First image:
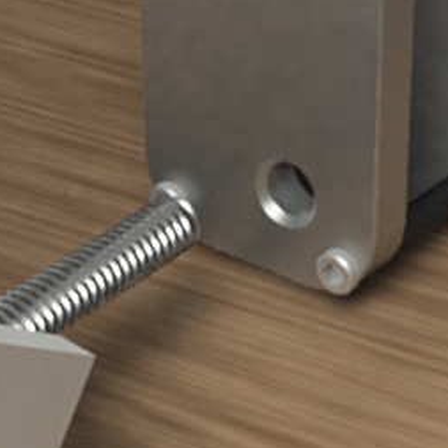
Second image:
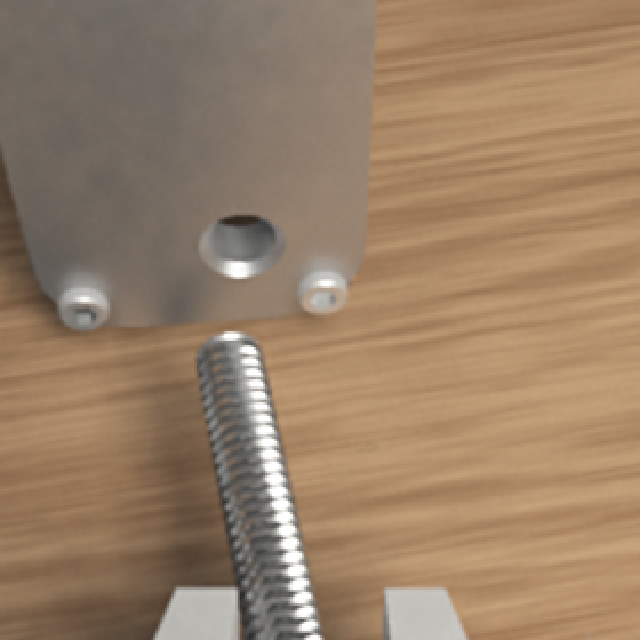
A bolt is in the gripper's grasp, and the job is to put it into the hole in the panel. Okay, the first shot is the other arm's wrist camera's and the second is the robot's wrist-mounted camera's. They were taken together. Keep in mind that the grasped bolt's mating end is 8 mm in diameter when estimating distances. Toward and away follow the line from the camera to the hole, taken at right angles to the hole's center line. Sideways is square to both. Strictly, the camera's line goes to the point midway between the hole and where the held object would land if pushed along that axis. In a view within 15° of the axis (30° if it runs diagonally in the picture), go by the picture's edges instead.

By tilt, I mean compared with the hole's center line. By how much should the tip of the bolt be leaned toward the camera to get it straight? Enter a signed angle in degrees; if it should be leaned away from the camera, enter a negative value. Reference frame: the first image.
6°
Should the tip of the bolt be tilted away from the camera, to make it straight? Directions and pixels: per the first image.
No
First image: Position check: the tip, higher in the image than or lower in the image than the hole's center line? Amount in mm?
higher, 4.4 mm
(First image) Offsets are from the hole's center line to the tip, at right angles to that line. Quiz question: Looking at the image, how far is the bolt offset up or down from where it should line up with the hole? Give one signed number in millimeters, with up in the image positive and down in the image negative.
+4.4 mm
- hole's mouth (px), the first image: (285, 193)
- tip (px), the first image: (177, 221)
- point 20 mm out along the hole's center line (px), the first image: (191, 251)
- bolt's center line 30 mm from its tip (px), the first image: (29, 317)
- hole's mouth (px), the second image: (242, 246)
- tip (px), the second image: (228, 354)
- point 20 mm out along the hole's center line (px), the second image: (252, 373)
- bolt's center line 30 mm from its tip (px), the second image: (271, 571)
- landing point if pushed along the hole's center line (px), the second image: (219, 226)
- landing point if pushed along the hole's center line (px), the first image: (270, 165)
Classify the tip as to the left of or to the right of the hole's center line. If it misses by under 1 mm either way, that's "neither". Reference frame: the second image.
left
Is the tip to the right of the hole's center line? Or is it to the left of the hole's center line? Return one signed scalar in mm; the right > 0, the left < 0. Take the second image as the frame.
-2.6
